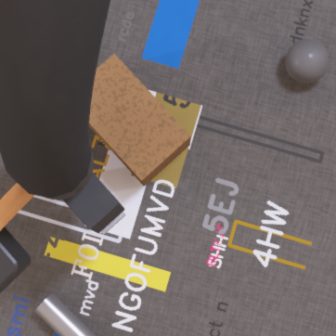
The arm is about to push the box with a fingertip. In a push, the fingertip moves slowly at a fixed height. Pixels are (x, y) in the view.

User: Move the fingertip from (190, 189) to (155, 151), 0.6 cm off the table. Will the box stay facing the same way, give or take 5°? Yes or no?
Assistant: Yes
